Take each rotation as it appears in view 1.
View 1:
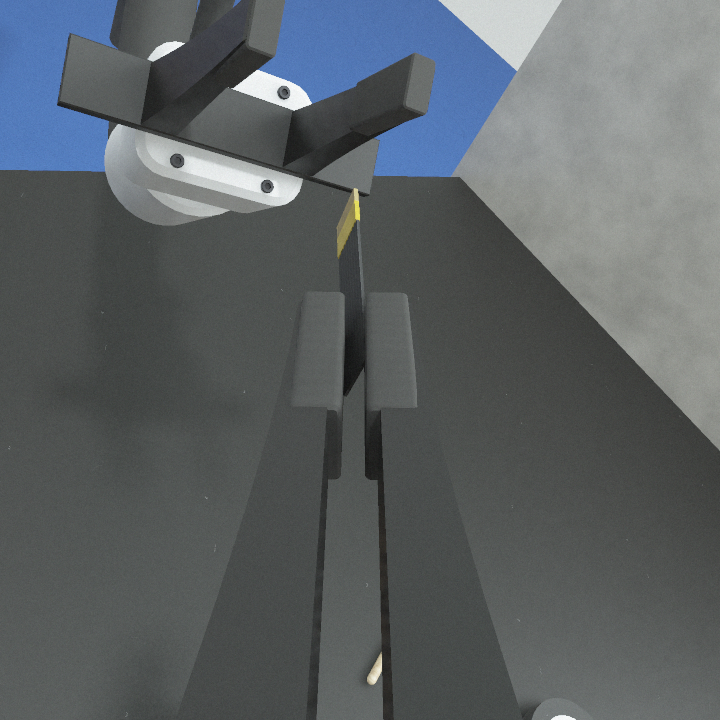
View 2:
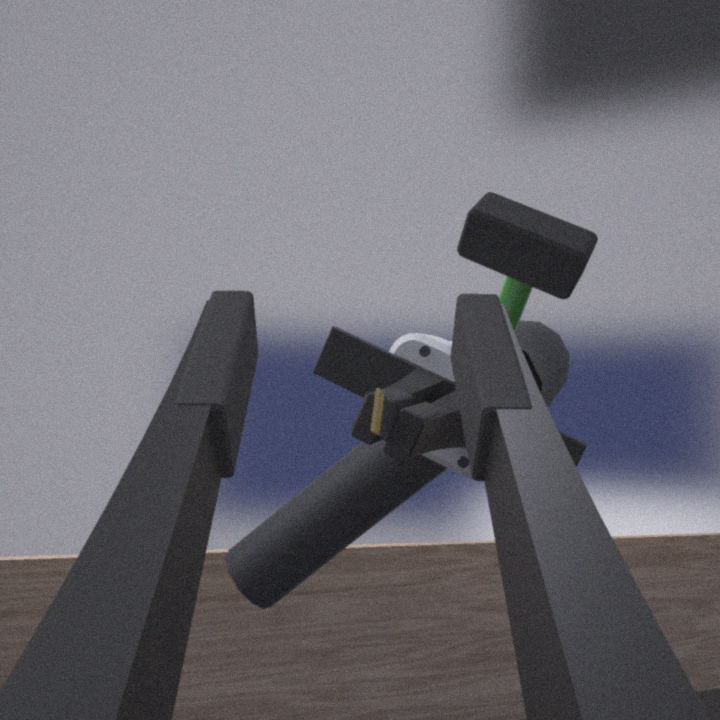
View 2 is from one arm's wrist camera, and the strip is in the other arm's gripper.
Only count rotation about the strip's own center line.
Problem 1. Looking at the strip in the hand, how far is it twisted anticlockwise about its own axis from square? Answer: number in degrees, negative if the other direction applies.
-20
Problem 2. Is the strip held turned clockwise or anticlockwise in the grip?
clockwise
